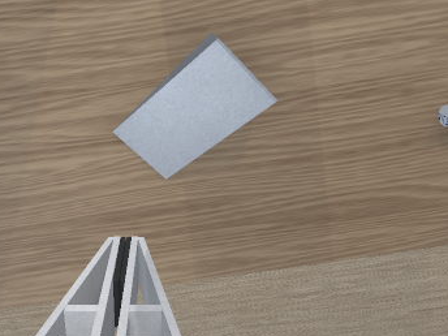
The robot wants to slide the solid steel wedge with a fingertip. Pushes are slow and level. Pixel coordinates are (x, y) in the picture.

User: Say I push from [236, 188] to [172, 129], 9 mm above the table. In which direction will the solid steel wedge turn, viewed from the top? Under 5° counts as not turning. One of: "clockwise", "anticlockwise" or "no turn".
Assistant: clockwise
